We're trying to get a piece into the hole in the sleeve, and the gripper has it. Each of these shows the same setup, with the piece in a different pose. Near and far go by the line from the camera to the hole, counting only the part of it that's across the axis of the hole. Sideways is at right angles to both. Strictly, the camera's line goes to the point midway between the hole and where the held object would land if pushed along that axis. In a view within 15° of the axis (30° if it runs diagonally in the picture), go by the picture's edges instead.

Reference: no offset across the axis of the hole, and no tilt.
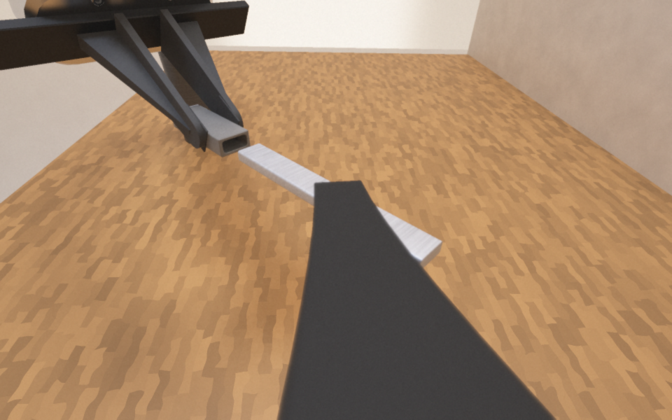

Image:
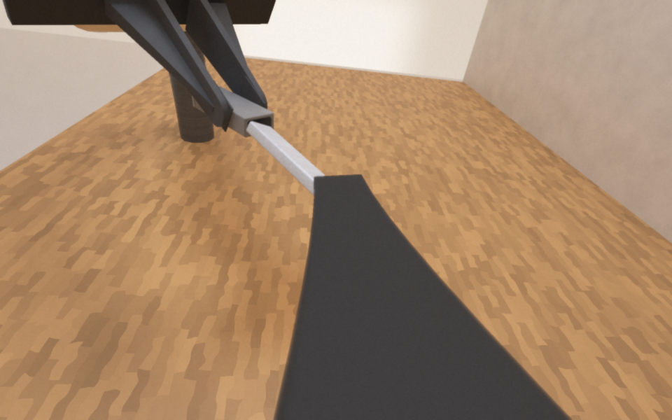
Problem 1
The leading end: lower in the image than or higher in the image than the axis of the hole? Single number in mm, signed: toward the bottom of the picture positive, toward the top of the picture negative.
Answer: 2

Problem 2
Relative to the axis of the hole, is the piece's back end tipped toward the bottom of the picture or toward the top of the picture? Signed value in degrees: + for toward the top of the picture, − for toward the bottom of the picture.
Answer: -9

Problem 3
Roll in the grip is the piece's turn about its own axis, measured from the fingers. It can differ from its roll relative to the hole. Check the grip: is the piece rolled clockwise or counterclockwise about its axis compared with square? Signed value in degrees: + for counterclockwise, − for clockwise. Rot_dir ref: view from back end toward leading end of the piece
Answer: -30

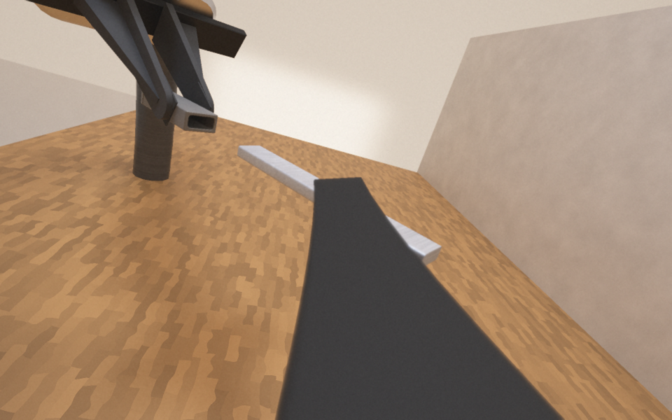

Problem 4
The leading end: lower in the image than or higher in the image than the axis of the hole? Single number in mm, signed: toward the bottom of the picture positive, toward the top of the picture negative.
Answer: 0

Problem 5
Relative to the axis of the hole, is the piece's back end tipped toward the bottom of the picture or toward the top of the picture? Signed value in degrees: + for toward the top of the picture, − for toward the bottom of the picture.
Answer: 0

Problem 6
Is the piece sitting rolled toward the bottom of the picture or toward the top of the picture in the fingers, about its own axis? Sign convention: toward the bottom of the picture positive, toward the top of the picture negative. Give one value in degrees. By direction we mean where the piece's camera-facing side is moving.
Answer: -19

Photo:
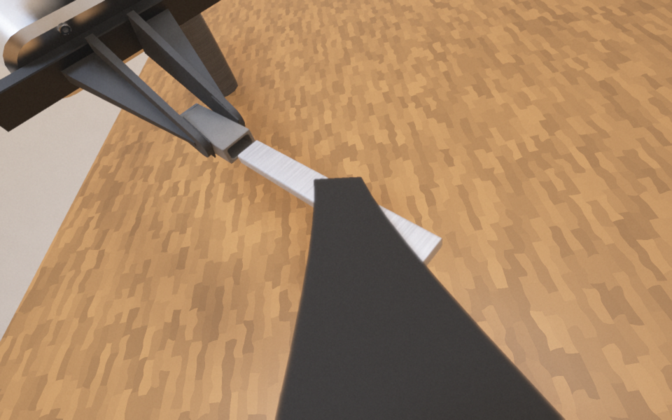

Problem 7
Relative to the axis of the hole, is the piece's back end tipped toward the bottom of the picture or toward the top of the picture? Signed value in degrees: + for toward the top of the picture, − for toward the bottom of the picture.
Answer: 0

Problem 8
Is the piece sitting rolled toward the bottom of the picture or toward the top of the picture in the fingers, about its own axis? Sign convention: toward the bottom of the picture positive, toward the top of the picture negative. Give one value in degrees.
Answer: 20

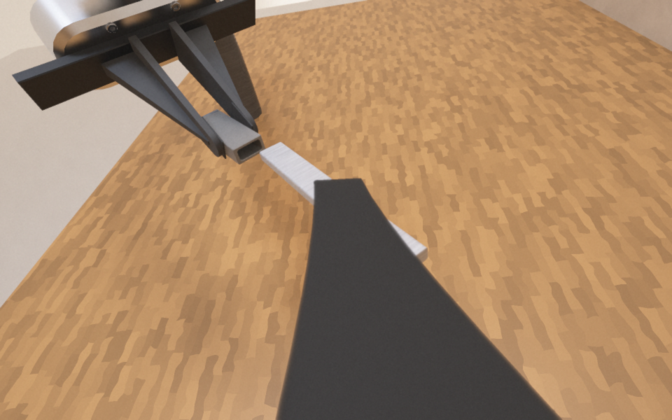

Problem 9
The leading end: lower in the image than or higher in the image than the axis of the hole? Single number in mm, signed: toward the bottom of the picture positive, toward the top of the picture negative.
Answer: -5

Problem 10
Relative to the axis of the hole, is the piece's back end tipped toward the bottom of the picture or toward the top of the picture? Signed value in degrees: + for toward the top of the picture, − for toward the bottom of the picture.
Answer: -4

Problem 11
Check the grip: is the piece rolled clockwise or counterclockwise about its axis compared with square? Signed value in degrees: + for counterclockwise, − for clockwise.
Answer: 12

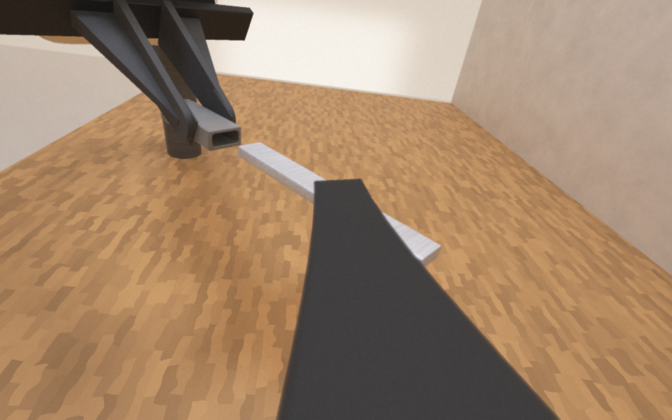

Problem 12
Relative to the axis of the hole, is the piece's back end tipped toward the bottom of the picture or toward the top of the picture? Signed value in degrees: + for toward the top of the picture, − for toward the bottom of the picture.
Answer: -1

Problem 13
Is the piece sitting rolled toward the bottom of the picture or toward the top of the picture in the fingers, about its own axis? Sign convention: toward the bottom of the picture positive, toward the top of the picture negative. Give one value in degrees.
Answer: -10

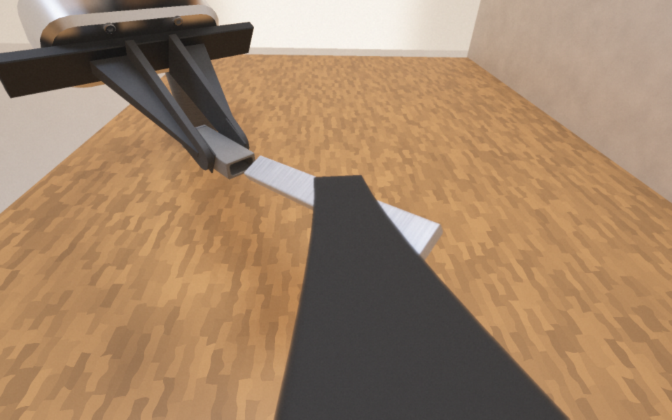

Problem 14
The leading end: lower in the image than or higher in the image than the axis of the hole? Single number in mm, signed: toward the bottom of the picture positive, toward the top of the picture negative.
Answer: -3

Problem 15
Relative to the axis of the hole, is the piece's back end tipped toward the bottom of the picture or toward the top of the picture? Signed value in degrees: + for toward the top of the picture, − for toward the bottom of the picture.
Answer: 5

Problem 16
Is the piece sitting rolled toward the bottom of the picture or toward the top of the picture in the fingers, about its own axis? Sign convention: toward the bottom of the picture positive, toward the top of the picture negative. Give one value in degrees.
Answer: 27

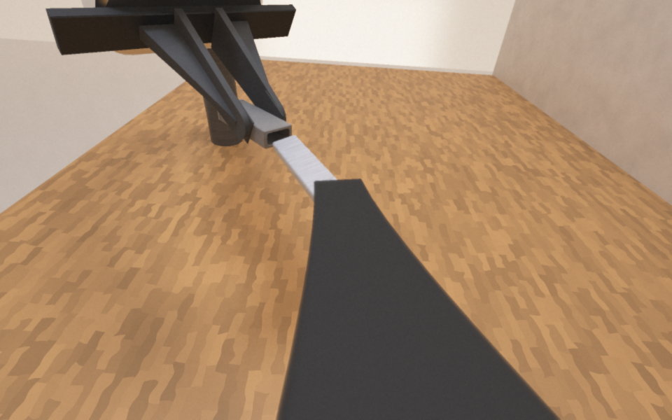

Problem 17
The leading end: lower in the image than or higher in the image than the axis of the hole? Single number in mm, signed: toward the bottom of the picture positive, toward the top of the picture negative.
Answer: 1

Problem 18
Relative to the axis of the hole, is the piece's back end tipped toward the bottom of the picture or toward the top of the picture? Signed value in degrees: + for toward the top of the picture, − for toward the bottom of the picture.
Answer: -10

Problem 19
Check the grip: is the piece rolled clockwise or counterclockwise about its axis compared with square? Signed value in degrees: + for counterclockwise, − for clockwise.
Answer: 10
